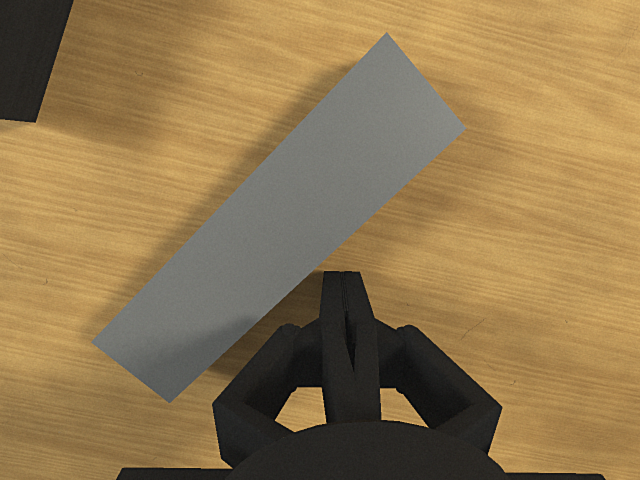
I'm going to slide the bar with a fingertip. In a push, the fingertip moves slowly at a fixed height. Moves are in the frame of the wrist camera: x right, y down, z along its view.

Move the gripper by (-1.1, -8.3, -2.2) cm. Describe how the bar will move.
It slides, and turns counterclockwise by about 30° (seen from above).

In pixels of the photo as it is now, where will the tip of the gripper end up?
(319, 99)

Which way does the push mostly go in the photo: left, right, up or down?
up

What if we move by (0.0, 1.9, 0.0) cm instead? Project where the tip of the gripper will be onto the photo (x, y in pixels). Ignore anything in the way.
(341, 329)

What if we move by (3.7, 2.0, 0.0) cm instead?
(416, 331)
